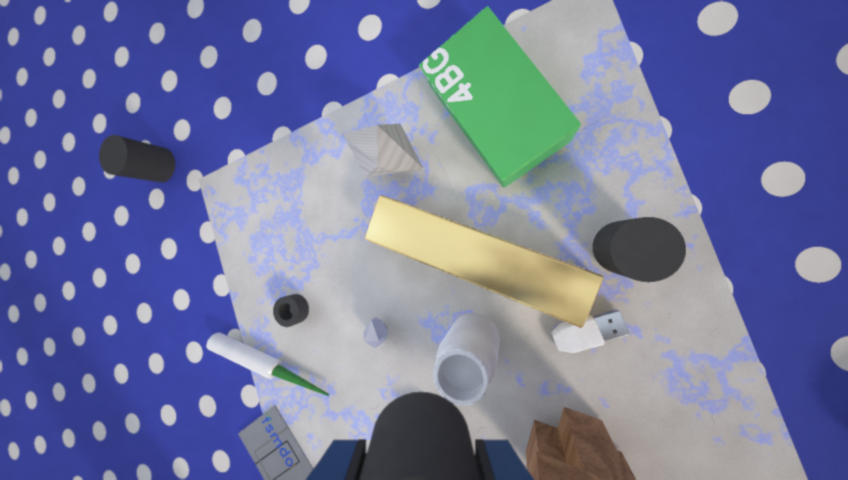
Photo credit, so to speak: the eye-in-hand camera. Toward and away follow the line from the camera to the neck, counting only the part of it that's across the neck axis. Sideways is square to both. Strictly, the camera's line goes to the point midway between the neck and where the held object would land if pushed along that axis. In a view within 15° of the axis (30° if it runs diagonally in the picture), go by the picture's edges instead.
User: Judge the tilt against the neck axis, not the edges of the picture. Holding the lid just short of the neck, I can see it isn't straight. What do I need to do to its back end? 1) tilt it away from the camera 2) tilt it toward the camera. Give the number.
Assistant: 1
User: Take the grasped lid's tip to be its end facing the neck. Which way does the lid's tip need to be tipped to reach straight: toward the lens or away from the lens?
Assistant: Toward the lens, by 6°.
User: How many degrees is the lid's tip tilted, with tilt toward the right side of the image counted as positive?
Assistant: -14°
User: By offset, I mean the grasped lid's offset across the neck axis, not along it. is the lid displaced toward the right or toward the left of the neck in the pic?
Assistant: toward the left
